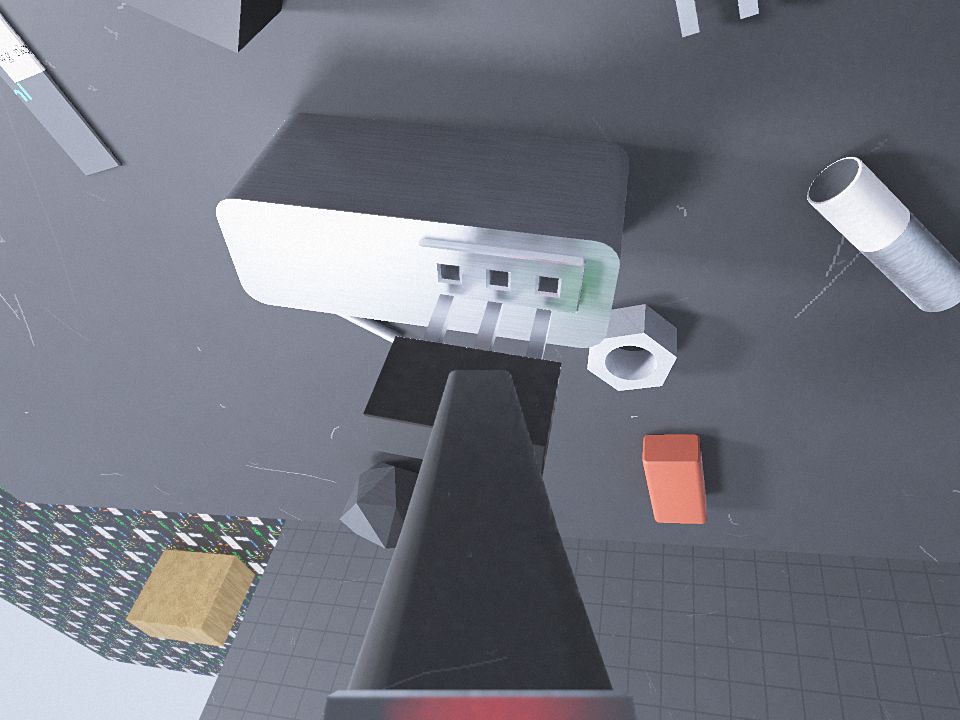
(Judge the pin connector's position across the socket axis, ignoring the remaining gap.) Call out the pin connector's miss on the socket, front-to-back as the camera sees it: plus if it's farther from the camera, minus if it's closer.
+6.0 mm

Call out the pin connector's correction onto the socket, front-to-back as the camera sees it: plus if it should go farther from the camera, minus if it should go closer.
-6.0 mm

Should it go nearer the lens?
Yes
